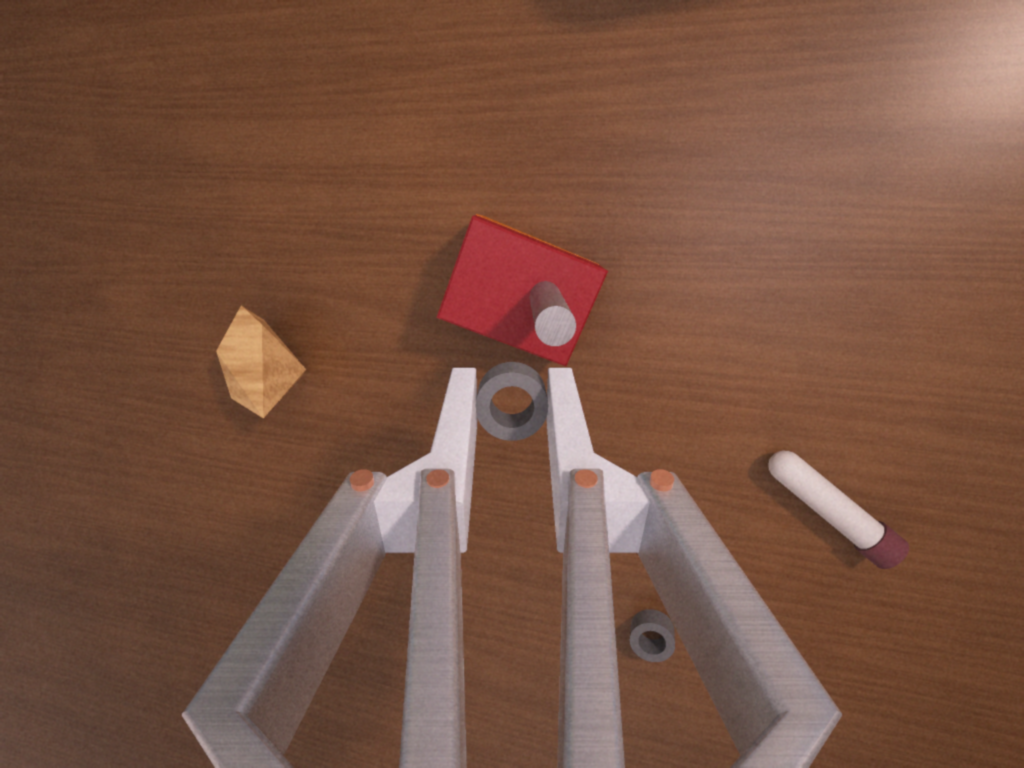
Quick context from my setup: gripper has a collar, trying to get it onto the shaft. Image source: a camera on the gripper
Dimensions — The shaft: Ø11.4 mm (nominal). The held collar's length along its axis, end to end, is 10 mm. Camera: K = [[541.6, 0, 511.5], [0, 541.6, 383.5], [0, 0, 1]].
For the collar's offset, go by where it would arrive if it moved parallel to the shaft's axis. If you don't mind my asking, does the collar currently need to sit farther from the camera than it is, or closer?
closer

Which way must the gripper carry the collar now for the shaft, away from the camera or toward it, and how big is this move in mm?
Toward the camera, 17 mm.
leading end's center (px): (511, 394)
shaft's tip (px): (555, 326)
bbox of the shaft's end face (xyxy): [535, 306, 575, 346]
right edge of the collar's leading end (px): (545, 389)
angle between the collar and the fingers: 18°
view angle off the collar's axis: 20°
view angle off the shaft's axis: 13°

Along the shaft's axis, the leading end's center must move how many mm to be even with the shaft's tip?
Unclear when looking along the axis: probably 2 to 18 mm. A look from the side would help.
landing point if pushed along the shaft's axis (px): (511, 389)
